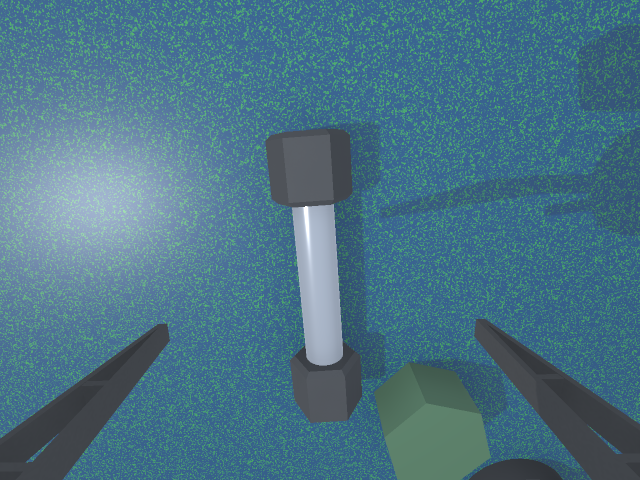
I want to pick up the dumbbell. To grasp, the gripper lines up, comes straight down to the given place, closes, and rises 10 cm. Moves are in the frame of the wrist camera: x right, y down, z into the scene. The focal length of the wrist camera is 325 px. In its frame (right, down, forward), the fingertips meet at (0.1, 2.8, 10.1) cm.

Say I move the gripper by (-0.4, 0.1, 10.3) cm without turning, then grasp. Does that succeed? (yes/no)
yes

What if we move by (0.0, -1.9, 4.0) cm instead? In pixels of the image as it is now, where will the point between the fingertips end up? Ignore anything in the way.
(321, 259)

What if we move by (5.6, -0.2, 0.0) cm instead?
(502, 321)

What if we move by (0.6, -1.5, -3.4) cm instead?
(350, 304)

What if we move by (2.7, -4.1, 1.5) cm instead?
(397, 203)

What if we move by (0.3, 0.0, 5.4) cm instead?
(327, 298)
